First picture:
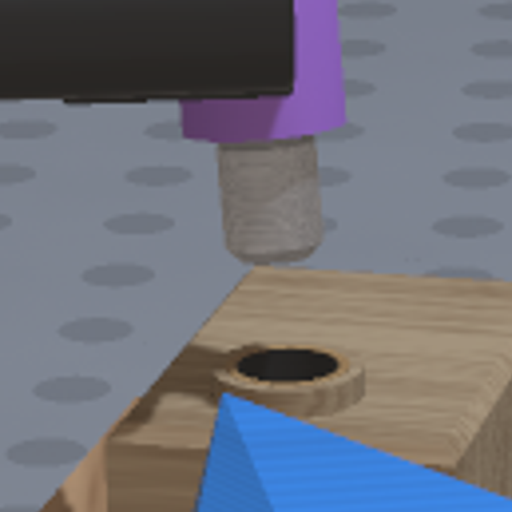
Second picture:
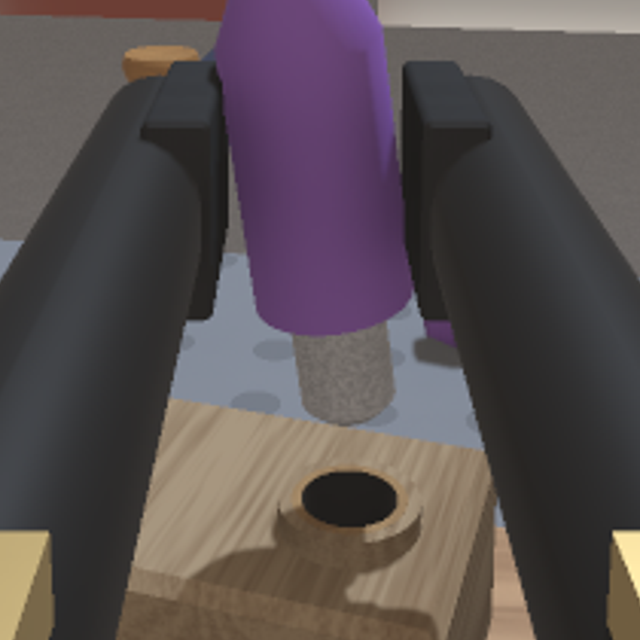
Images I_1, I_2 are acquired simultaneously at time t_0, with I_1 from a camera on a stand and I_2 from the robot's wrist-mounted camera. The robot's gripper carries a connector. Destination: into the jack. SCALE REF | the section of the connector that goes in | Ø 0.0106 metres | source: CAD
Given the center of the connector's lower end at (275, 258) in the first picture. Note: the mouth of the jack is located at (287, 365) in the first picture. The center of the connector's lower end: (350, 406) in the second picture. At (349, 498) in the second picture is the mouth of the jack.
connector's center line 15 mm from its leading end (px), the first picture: (263, 118)
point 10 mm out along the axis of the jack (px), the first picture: (285, 276)
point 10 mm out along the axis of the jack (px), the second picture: (350, 418)
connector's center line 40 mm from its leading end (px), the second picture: (302, 68)
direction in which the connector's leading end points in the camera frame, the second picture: [0.13, 0.96, 0.26]
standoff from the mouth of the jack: 12.1 mm
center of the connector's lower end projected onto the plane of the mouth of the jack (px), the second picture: (349, 503)
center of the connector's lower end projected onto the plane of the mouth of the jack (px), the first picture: (278, 365)
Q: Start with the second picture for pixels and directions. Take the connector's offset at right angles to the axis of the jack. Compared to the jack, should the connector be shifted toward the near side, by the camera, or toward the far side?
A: Toward the far side, 1.0 mm.
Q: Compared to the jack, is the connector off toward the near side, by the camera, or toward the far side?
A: Toward the near side, 1.0 mm.
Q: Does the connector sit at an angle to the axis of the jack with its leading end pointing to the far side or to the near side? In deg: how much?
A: far side, 3.6°
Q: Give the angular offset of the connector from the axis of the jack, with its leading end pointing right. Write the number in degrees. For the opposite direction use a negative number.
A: 7.5
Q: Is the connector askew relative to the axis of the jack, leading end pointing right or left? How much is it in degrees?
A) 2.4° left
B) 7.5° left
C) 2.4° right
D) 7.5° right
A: D
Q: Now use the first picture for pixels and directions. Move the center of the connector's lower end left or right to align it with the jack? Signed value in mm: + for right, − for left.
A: 1.0
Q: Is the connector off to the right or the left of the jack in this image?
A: The left
